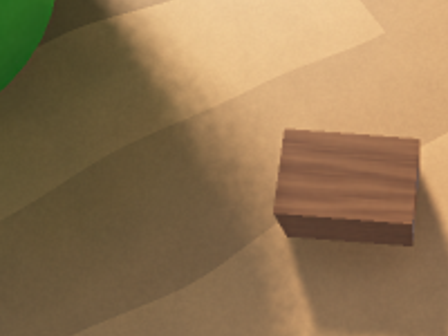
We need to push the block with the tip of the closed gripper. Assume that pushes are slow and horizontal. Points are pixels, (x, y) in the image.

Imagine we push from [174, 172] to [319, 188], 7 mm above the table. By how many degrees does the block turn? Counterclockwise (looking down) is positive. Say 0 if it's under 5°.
0
